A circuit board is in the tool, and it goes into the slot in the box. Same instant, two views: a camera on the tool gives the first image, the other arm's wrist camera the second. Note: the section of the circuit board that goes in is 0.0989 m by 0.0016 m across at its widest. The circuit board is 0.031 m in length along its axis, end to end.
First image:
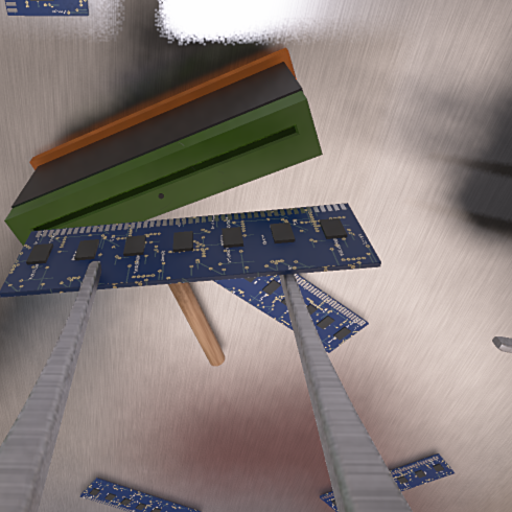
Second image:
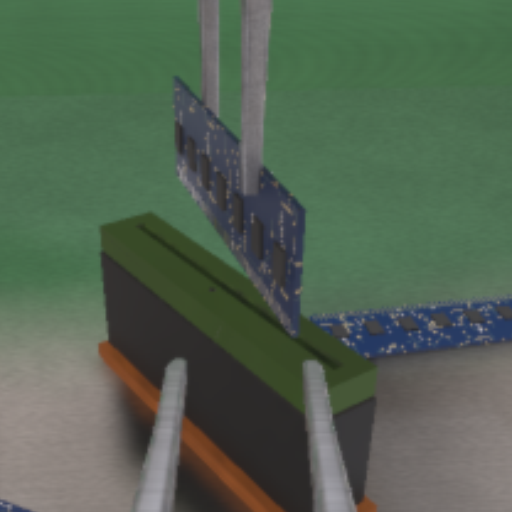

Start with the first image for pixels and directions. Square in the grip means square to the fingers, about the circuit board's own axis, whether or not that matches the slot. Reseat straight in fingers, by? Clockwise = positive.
+6°

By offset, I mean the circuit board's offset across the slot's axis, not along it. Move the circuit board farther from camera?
No

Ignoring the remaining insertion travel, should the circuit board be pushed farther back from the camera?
No.

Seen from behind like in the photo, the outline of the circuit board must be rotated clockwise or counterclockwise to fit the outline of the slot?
counterclockwise

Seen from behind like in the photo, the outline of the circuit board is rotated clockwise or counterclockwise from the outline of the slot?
clockwise

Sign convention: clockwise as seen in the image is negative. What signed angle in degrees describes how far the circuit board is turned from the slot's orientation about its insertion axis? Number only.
-17

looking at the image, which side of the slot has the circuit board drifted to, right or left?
right

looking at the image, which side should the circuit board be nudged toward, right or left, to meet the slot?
left

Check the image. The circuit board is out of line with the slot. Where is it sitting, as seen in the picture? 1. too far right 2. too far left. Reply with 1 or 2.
1
